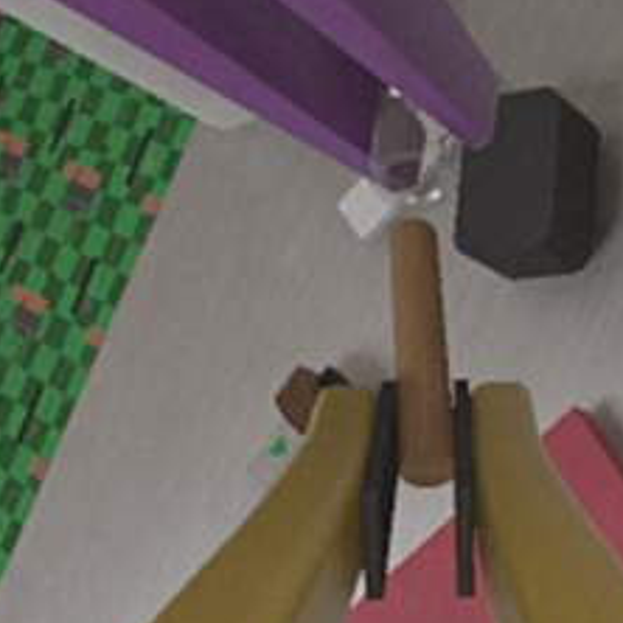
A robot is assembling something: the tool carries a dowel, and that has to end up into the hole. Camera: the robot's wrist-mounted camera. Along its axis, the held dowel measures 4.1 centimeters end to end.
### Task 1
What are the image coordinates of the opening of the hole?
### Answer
(413, 182)
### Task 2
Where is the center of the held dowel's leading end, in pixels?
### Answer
(413, 236)
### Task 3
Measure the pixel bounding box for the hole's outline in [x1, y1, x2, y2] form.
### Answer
[386, 163, 440, 200]
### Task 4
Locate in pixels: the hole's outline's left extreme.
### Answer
(386, 179)
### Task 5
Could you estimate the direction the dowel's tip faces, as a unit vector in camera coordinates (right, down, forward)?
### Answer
[-0.11, -0.75, 0.65]
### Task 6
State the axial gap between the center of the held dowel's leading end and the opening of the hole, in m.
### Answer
0.0114
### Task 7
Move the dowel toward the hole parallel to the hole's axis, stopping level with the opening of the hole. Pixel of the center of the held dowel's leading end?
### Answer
(418, 174)
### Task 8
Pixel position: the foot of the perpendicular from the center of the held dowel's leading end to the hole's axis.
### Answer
(408, 244)
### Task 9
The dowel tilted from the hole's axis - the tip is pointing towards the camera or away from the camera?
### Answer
away
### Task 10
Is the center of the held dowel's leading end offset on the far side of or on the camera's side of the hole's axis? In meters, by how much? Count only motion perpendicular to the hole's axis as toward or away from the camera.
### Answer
0.0017 m to the camera's side
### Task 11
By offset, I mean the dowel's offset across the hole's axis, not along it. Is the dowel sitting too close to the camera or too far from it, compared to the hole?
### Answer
Too close
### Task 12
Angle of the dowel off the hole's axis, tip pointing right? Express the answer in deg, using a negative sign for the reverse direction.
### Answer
-5
